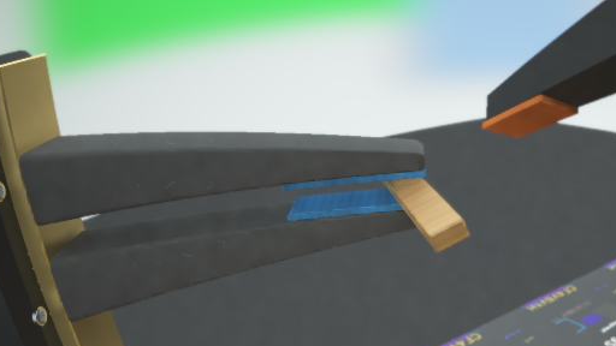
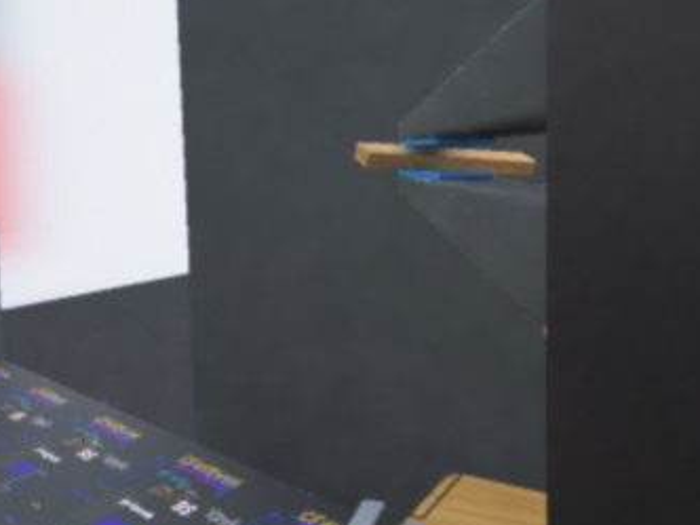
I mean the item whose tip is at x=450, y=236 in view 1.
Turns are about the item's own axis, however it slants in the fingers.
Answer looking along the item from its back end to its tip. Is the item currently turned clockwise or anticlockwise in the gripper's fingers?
Clockwise
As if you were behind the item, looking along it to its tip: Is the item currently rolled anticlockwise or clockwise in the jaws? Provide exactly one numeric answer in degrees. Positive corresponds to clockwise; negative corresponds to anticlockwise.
19
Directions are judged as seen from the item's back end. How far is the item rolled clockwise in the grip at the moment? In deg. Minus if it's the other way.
19
